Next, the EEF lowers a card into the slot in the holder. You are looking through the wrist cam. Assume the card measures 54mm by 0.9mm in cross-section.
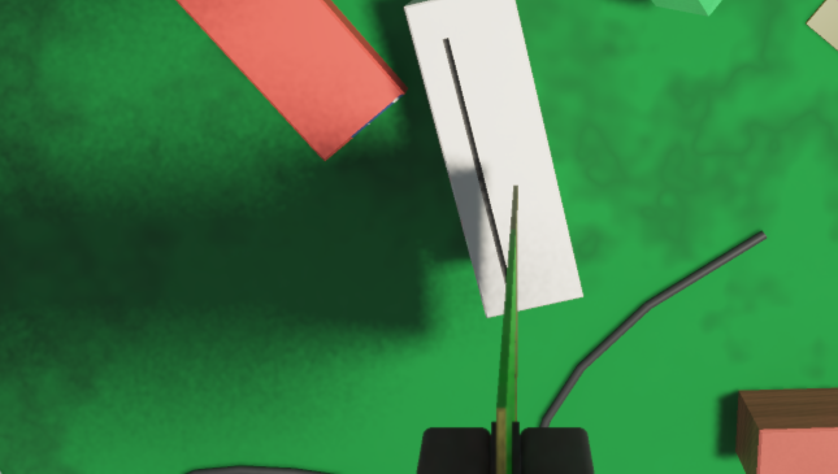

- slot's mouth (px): (477, 165)
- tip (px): (515, 318)
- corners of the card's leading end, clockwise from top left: (513, 191), (518, 191), (517, 437), (512, 437)
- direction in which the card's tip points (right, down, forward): [0.03, -0.21, 0.98]
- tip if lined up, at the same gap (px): (475, 191)
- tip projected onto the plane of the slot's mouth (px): (513, 281)

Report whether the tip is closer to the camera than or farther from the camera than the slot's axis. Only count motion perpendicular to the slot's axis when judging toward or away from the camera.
farther

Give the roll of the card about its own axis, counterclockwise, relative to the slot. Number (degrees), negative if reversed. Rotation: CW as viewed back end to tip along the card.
-13

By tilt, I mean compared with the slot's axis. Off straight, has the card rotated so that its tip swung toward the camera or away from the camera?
Away from the camera

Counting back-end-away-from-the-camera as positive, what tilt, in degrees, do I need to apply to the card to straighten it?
3 degrees

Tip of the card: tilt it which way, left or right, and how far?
2° to the left

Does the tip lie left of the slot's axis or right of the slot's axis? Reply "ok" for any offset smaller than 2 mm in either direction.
right

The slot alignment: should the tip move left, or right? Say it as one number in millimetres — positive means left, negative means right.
7.8
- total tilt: 4°
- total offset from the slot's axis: 27.2 mm
